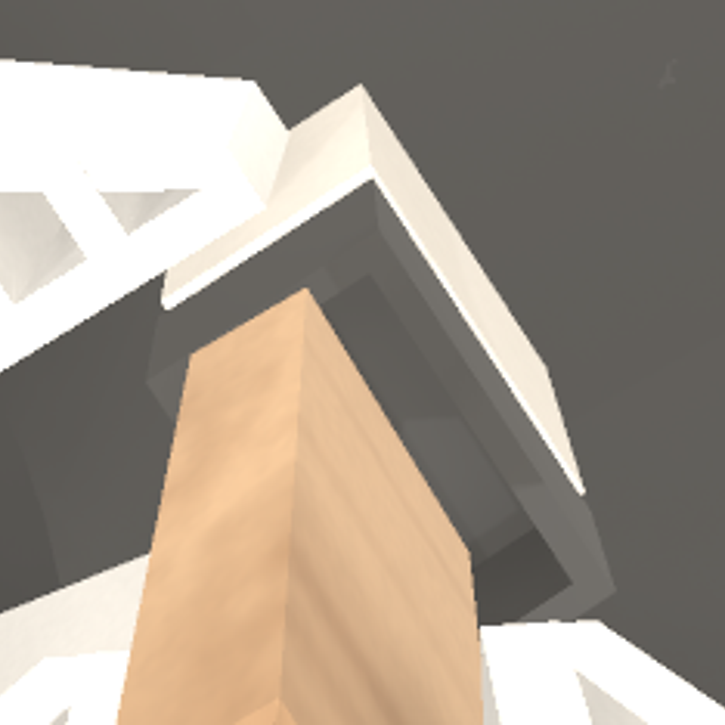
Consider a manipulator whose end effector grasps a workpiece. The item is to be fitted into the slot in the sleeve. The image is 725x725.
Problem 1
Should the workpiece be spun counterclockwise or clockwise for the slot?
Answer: Counterclockwise

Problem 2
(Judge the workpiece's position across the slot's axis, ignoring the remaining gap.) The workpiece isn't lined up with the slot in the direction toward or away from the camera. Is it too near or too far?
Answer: Too near

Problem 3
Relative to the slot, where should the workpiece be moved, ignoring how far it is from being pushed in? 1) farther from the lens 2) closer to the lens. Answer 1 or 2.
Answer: 1

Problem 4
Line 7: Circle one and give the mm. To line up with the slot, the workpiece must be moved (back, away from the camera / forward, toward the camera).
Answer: Back, away from the camera, 5.7 mm

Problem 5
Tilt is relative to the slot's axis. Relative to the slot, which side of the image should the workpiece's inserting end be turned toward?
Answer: Left

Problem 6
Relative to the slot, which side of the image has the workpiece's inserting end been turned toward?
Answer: Right

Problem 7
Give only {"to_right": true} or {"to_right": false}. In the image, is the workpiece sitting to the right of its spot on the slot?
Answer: {"to_right": false}

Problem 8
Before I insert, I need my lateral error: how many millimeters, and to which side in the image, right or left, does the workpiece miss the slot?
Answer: 2.6 mm, left

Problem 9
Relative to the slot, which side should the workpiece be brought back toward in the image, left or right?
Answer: Right
